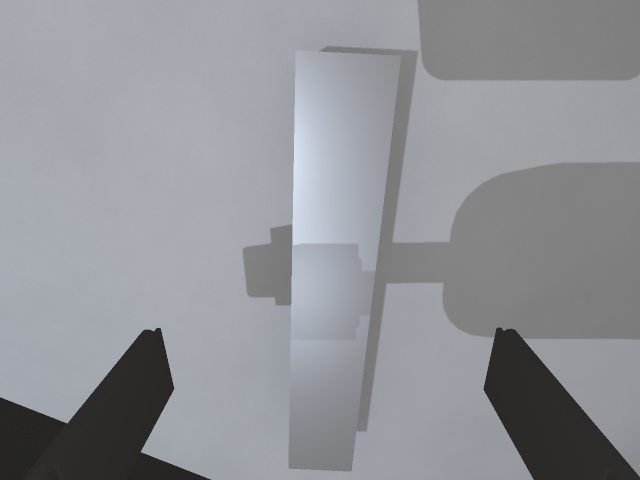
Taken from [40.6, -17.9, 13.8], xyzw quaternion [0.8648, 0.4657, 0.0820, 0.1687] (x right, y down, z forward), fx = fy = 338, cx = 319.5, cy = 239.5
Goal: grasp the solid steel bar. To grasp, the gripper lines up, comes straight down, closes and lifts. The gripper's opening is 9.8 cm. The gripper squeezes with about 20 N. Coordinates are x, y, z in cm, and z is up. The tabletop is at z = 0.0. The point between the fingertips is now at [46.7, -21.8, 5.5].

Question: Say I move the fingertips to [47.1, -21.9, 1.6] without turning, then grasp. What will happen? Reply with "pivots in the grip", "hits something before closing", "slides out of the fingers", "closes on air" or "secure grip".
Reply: secure grip

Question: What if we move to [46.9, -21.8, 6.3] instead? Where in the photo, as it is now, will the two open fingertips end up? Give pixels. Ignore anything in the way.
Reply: [161, 382] and [504, 382]

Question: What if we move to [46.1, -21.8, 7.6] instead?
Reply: [116, 398] and [515, 399]

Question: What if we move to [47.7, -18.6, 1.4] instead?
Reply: [286, 272] and [526, 271]

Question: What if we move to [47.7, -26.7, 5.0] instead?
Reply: [94, 426] and [364, 427]

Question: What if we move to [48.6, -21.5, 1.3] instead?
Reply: [244, 317] and [469, 317]

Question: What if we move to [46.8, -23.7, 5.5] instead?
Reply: [127, 387] and [432, 387]

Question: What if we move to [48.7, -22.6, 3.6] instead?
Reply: [210, 368] and [466, 368]

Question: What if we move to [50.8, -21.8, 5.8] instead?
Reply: [248, 445] and [541, 446]
